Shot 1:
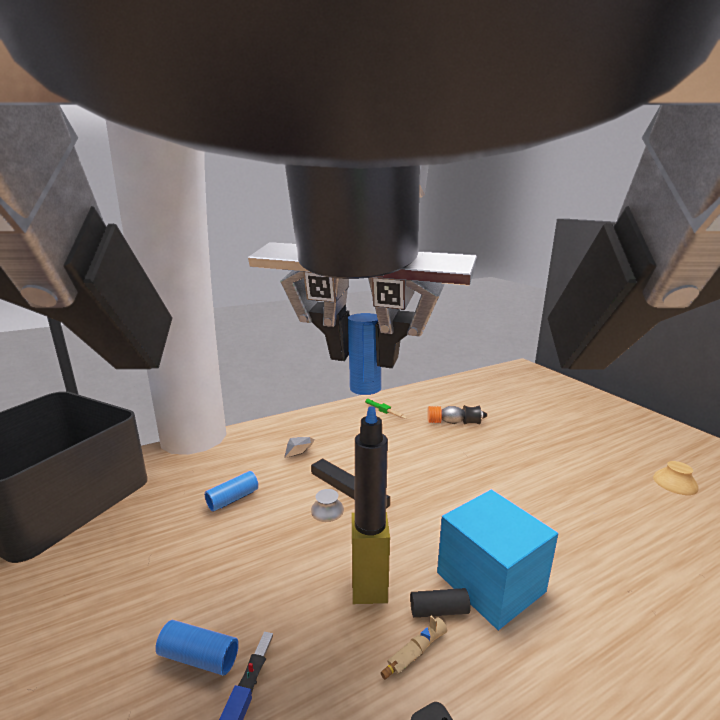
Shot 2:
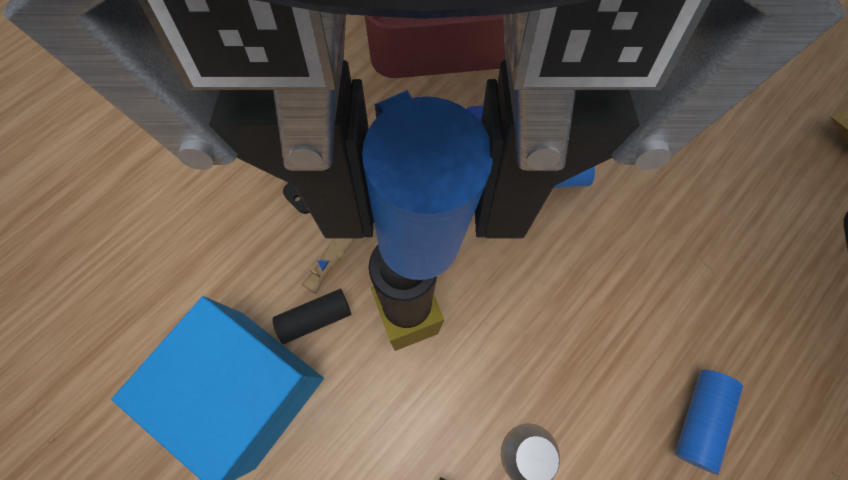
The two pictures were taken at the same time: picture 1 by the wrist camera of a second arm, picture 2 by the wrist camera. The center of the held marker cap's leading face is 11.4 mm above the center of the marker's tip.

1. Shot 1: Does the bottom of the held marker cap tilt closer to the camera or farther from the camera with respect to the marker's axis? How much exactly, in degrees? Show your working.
Bottom at (365, 388)
30 mm back along its center line: (365, 341)
If it were straight, that would be at (365, 341)
The difference has a component of 0.1 px farther from the camera
At about 0.55 px/mm, that's 0.1 / 0.55 = 0.2 mm
Its back end leans asin(0.2 / 30) = 0° that way
So: 0 degrees

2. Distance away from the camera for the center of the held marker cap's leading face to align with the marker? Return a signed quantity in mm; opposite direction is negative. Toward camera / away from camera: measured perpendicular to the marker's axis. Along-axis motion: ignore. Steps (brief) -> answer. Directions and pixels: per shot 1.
Shot 1: bottom at (365, 388), marker at (371, 408)
Shot 2: bottom at (419, 239), marker at (401, 245)
Let g be the gap along the axis, d the offset away from shot 1's camera, and s the offset to the right in shot 1
s ≈ -3.6 mm
In shot 1 it looks 11.6 mm out along the axis: 0.89 g + 0.46 d = 11.6
In shot 2 it looks 1.0 mm out along the axis: 0.28 g - 0.94 d - 0.2 s = 1.0
Solving: g = 11.4 mm, d = 3.1 mm
So: -3.1
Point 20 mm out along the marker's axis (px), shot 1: (371, 377)
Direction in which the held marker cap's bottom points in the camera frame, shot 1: [0.02, 0.94, 0.35]
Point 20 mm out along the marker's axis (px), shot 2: (399, 220)
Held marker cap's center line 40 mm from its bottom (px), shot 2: (426, 166)
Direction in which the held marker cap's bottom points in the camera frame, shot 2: [-0.04, 0.31, 0.95]
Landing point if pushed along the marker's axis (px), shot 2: (418, 252)
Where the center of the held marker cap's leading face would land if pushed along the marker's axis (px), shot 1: (365, 405)

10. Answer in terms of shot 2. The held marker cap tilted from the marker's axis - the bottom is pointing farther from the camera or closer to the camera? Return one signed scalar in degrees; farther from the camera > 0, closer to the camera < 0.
0

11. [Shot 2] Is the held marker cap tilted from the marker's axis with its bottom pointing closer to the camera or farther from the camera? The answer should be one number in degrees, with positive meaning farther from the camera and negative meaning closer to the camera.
0

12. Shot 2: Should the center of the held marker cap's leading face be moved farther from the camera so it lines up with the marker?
Yes

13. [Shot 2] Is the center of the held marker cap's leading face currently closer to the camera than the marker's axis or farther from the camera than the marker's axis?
Closer
